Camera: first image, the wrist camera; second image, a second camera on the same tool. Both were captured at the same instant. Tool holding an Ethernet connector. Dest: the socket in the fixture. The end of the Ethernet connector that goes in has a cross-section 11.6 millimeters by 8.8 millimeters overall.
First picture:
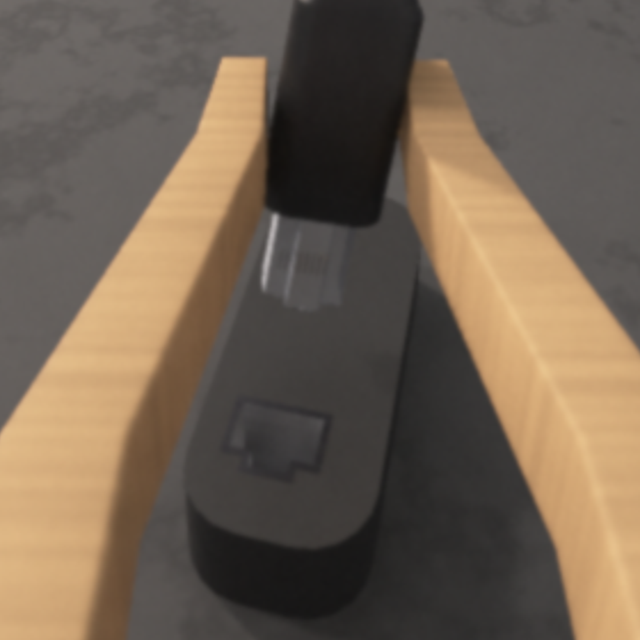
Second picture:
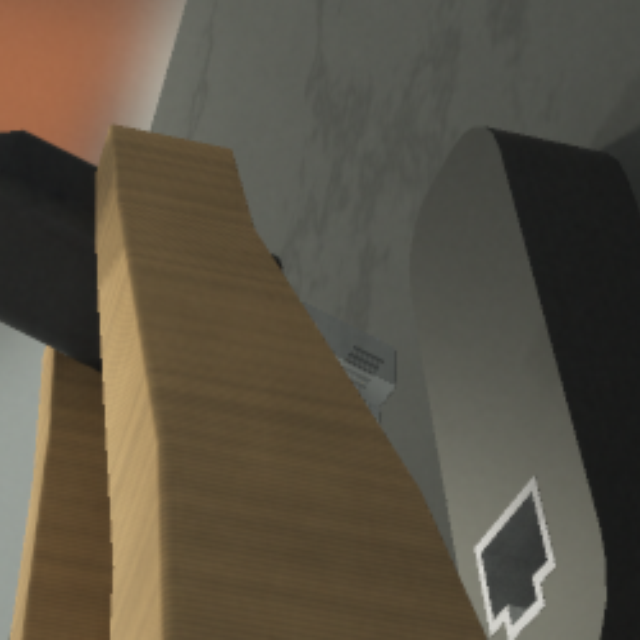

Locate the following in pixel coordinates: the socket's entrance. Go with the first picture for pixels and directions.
(277, 432)

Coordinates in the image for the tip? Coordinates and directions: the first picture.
(300, 287)

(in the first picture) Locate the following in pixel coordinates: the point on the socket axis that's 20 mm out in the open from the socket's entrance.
(277, 335)

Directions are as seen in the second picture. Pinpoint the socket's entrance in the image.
(513, 556)

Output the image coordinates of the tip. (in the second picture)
(371, 405)

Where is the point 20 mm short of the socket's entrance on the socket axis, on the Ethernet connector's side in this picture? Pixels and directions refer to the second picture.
(321, 522)

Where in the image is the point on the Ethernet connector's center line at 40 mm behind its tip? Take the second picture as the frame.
(37, 237)

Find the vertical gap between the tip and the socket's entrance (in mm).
13.0 mm

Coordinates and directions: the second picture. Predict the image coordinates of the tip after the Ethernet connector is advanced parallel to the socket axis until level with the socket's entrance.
(485, 427)

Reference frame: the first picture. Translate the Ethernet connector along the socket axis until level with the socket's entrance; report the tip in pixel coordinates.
(299, 348)

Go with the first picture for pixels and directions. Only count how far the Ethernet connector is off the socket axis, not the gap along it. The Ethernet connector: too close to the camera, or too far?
Too far

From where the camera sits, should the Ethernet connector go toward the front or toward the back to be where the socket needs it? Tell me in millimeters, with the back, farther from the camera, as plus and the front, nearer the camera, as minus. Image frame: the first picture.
-14.6 mm

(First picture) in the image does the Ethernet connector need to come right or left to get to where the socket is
left

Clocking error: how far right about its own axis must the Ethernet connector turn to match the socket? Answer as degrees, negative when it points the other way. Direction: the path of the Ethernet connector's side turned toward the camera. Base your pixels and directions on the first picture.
-13

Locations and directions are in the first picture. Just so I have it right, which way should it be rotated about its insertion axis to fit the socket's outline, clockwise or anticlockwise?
Clockwise

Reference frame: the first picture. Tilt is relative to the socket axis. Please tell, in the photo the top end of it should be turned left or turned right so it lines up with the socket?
left

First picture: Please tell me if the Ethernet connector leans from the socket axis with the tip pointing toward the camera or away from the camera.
Toward

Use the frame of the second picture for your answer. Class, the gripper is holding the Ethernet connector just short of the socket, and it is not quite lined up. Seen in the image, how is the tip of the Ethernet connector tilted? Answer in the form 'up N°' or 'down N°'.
down 16°
